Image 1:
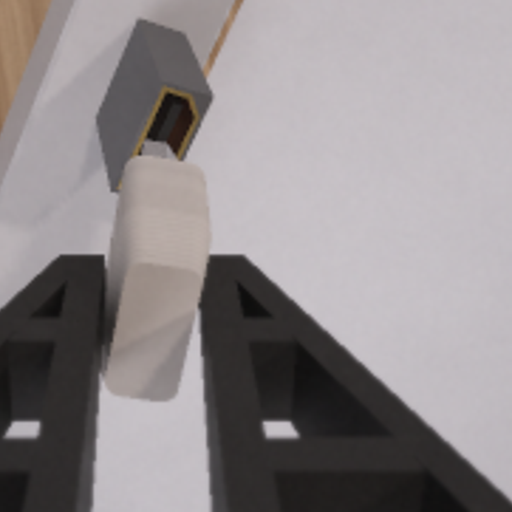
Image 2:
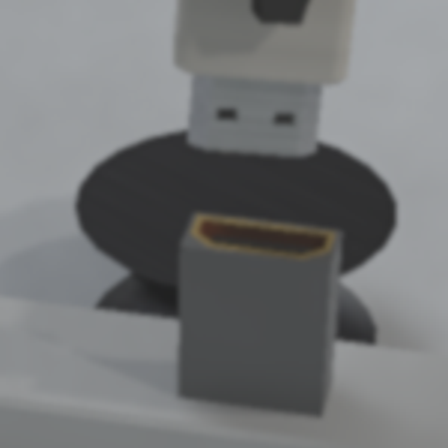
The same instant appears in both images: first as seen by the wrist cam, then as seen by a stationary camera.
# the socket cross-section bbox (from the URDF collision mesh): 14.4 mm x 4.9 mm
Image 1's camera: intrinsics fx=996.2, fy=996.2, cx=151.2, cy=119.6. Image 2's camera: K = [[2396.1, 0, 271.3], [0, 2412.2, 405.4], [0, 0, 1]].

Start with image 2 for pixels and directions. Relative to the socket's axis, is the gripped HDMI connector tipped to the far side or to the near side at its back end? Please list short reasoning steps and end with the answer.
Leading end at (251, 147)
10 mm back along its center line: (260, 58)
If it were straight, that would be at (254, 64)
The difference has a component of 7.2 px to the far side
At about 4.38 px/mm, that's 7.2 / 4.38 = 1.6 mm
Its back end leans asin(1.6 / 10) = 9° that way, so its leading end points to the near side
Answer: Far side
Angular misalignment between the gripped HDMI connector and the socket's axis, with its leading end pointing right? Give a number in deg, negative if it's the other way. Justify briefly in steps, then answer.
Leading end at (251, 147)
10 mm back along its center line: (260, 58)
If it were straight, that would be at (254, 64)
The difference has a component of 5.4 px right
At about 9.36 px/mm, that's 5.4 / 9.36 = 0.6 mm
Its back end leans asin(0.6 / 10) = 3° that way, so its leading end points left
Answer: -3
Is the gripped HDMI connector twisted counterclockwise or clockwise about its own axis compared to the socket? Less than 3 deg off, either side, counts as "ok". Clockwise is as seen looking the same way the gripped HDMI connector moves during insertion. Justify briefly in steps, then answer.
Across its leading end, its midline runs from (187, 142) to (315, 151)
Matched to the socket, that would run from (188, 137) to (314, 156)
So it's rolled about 12° counterclockwise
Answer: Counterclockwise
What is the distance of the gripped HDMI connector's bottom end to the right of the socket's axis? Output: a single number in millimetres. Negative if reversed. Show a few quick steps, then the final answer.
Leading end at (251, 147), socket at (261, 238)
Gap along the axis ≈ 10.1 mm
Pushed straight in, it lands at (248, 226)
Its miss has a component of 13.3 px left
Scale that way ≈ 9.01 px/mm
Offset = 13.3 / 9.01 = 1.5 mm
Answer: -1.5
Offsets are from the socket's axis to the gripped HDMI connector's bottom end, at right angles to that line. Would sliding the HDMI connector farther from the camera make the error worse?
Yes
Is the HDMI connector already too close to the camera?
No
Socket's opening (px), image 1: (161, 145)
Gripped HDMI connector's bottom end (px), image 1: (152, 194)
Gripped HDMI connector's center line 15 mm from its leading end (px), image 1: (152, 260)
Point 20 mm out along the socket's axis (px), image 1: (190, 234)
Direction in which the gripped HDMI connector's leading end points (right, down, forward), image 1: [0.00, -0.39, 0.92]
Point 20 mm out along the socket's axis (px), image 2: (267, 76)
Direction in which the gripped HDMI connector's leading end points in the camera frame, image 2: [-0.10, 0.89, 0.44]
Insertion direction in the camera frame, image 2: [-0.04, 0.81, 0.58]
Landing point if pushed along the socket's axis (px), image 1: (140, 152)
